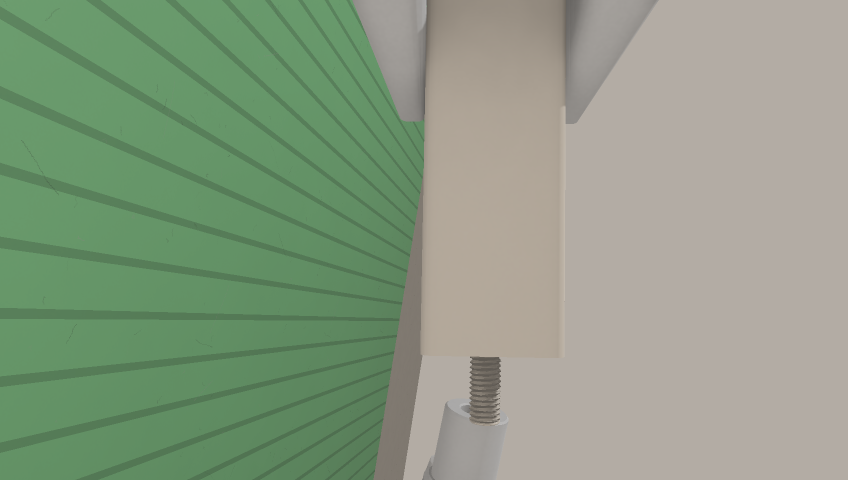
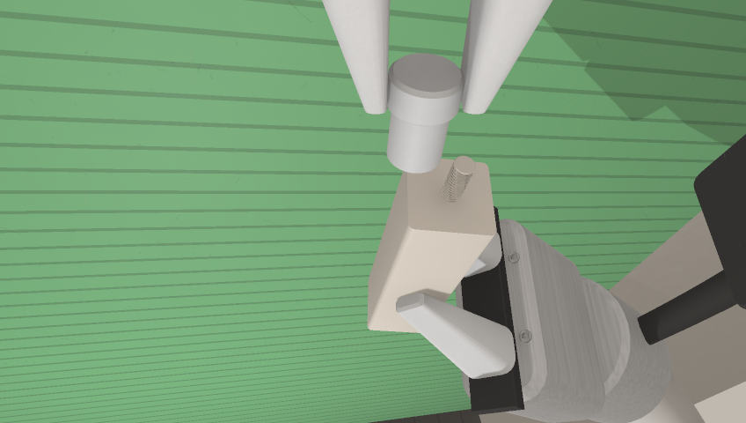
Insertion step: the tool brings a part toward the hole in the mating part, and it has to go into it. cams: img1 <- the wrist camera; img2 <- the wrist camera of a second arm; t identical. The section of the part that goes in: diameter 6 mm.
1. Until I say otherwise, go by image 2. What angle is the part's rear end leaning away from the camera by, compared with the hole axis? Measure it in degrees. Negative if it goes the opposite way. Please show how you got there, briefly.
Leading end at [465, 164]
50 mm back along its center line: [422, 250]
If it were straight, that would be at [435, 274]
The difference has a component of 19.0 px away from the camera
At about 2.39 px/mm, that's 19.0 / 2.39 = 7.9 mm
Its rear end leans asin(7.9 / 50) = 9° that way, so its leading end points toward the camera
=> 9

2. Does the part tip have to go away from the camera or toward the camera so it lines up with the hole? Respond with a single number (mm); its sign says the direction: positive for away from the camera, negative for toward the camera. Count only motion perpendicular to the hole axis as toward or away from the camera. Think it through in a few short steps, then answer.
Image 2: leading end at [465, 164], hole at [413, 155]
Image 1: leading end at [484, 421], hole at [477, 409]
Let g be the gap along the axis, d the offset away from image 2's camera, and s the offset to the right in image 2
s ≈ 13.1 mm
In image 2 it looks 0.3 mm out along the axis: 0.75 g - 0.66 d + 0.05 s = 0.3
In image 1 it looks 1.8 mm across the axis (right is positive): -0.93 d + 0.38 s = 1.8
Solving: g = 2.5 mm, d = 3.4 mm
=> -3.4

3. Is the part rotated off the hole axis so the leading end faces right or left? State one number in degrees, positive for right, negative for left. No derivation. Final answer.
7
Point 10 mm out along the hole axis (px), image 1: [486, 364]
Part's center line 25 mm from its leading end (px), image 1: [486, 288]
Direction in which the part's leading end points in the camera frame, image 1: [-0.02, 1.00, -0.04]
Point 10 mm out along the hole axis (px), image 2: [409, 183]
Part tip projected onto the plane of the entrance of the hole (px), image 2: [467, 157]
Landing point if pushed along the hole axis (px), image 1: [482, 434]

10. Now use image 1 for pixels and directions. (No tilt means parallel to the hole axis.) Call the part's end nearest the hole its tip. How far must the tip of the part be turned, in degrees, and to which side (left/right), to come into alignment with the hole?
11 degrees, left

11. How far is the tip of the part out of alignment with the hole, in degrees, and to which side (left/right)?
11 degrees, right
